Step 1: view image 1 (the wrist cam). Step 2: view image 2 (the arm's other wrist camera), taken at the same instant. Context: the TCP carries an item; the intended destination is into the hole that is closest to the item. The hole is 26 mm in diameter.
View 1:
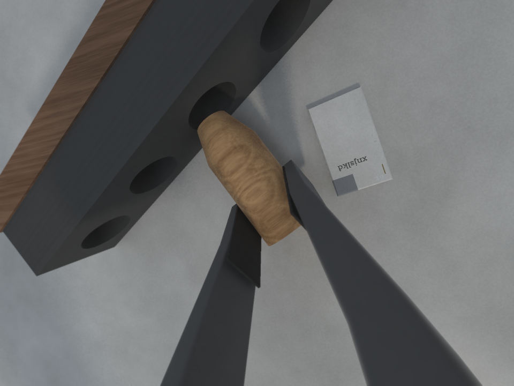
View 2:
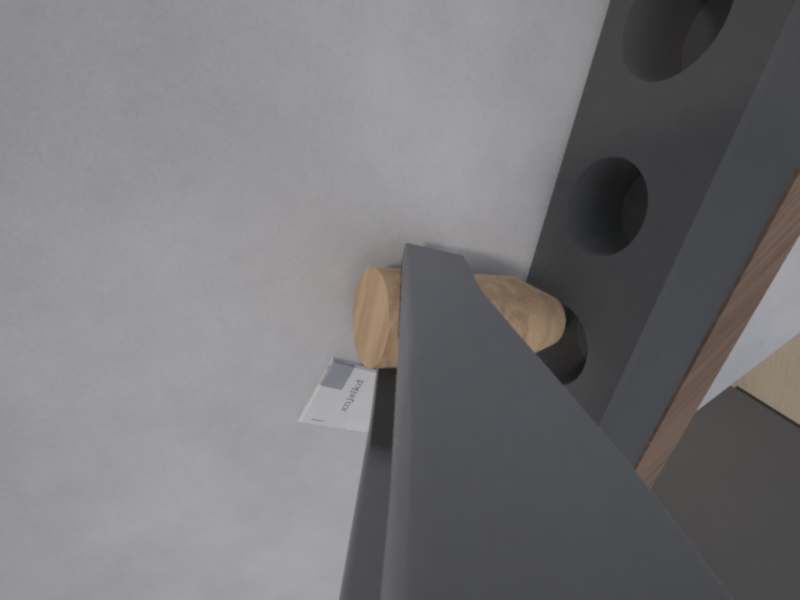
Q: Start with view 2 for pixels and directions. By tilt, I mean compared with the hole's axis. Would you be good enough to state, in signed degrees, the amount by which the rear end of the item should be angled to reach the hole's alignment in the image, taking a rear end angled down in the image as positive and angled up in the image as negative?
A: +5°
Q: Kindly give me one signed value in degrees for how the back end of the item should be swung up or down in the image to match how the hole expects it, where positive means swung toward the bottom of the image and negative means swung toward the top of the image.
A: +5°
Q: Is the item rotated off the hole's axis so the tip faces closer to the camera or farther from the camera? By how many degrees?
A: 2° farther
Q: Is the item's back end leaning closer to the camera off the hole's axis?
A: Yes
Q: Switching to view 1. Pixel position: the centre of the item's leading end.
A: [211, 122]
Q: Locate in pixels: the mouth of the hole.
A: [213, 107]
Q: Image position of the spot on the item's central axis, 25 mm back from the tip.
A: [245, 166]
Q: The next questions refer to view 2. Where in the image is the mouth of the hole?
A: [554, 343]
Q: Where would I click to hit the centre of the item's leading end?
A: [546, 320]
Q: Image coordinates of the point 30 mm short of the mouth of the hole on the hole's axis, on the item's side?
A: [473, 353]
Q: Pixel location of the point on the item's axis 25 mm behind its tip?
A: [479, 319]
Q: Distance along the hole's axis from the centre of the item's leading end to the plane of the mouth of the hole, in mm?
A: 2 mm
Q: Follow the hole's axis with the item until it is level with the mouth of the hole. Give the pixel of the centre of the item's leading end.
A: [551, 319]
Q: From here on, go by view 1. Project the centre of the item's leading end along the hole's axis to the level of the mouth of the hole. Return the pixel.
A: [208, 119]
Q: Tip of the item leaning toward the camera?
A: Yes
